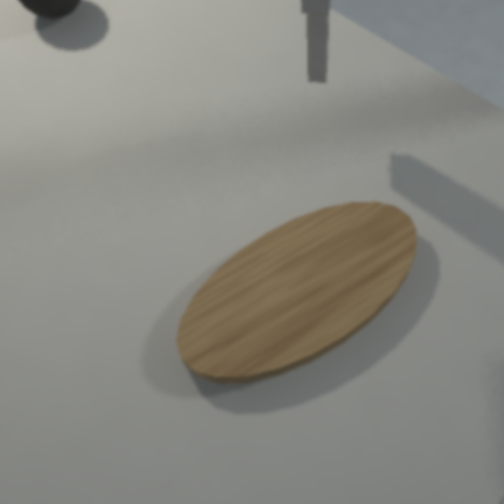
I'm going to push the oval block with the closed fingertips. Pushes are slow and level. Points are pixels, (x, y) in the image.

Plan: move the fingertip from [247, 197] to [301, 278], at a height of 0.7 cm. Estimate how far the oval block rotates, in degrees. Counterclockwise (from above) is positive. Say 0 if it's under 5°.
0
